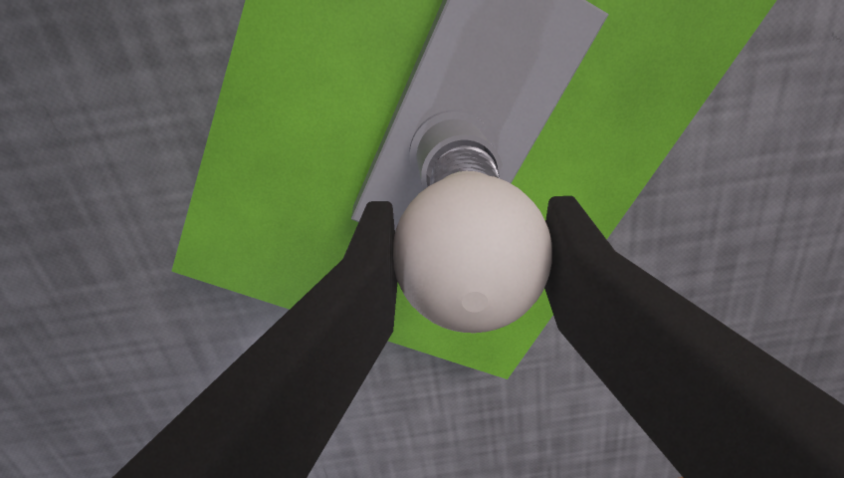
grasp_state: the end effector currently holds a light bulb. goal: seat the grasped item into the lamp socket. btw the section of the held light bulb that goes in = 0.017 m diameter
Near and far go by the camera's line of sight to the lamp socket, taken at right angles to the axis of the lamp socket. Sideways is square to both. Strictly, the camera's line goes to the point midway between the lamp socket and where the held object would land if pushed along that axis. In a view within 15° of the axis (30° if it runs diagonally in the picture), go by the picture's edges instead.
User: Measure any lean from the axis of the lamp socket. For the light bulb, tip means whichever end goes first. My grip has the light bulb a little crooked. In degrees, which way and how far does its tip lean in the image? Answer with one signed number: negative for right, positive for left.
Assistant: -8°
